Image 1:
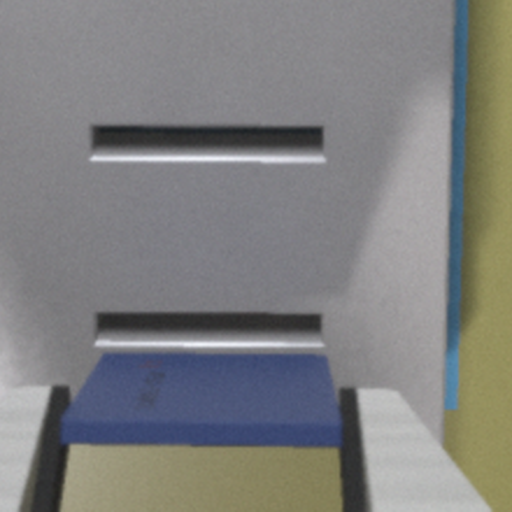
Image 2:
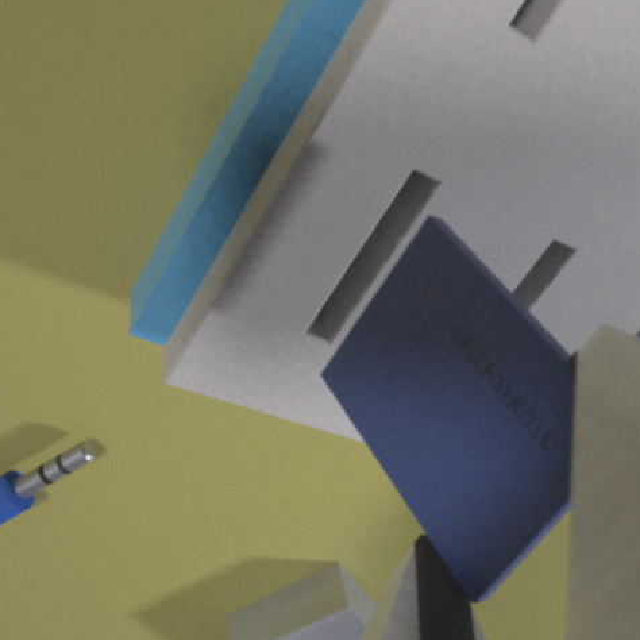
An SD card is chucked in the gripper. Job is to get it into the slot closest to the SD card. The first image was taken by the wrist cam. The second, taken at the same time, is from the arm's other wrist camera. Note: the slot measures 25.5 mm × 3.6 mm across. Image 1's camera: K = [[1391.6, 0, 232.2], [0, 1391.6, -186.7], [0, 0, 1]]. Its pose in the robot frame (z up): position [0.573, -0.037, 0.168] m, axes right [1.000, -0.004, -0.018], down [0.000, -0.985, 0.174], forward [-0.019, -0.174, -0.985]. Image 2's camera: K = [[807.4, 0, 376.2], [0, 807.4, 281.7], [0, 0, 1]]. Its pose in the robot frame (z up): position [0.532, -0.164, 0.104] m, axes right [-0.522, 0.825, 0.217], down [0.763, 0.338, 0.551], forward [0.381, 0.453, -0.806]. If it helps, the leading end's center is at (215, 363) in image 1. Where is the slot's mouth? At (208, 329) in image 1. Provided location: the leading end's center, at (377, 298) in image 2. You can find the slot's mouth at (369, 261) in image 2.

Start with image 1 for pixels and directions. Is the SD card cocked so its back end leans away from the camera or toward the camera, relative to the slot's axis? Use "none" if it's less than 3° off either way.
Toward

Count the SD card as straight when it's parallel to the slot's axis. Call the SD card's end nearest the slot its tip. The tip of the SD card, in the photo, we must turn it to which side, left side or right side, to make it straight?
left

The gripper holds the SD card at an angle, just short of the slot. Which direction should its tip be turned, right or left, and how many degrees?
Left, 2 degrees

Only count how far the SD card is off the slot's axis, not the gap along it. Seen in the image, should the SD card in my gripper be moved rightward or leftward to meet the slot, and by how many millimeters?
Leftward, 0.9 mm

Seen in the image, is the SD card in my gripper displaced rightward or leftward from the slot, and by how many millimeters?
Rightward, 0.9 mm

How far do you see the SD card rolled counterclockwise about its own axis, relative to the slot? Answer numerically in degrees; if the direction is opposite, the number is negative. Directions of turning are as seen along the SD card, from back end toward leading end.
0
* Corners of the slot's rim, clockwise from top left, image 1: (95, 313), (322, 315), (322, 344), (96, 342)
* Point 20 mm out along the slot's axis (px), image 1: (201, 438)
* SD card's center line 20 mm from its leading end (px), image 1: (207, 403)
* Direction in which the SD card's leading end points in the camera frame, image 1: [0.03, 0.20, 0.98]
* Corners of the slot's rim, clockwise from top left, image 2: (413, 170), (438, 182), (329, 342), (305, 334)
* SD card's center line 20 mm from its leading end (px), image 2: (478, 426)
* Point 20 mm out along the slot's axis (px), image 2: (410, 365)
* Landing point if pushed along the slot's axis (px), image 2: (365, 267)
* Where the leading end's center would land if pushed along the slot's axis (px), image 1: (217, 329)

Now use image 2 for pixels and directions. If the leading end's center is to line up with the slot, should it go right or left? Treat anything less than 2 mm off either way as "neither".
neither

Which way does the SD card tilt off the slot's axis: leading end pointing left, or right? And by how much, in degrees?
14° left

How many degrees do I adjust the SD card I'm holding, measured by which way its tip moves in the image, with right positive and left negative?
14°
